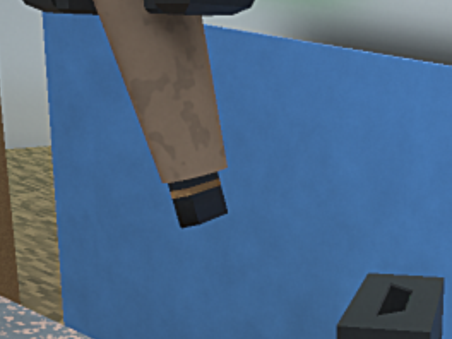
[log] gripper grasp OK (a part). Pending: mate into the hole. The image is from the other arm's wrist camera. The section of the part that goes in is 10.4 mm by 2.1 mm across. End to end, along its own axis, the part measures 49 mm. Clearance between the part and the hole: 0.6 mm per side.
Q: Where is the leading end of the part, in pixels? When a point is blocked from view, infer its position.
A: (208, 219)
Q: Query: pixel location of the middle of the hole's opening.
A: (395, 299)
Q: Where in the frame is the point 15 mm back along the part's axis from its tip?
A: (180, 113)
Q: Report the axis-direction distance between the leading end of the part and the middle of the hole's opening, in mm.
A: 8.8 mm
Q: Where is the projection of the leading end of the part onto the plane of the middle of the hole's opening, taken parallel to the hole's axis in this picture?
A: (213, 277)
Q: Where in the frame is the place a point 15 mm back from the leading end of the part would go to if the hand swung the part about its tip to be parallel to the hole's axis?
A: (198, 112)
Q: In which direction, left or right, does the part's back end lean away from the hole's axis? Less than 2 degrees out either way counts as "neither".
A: left
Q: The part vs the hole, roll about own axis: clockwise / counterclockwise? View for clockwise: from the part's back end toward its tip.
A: clockwise
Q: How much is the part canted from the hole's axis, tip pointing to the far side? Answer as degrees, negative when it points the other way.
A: -4
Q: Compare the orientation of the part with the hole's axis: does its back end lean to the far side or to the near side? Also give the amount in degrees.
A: far side, 4 degrees
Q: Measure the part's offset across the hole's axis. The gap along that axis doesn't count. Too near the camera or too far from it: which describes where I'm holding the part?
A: Too far from it.
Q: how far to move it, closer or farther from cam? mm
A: closer, 12.3 mm
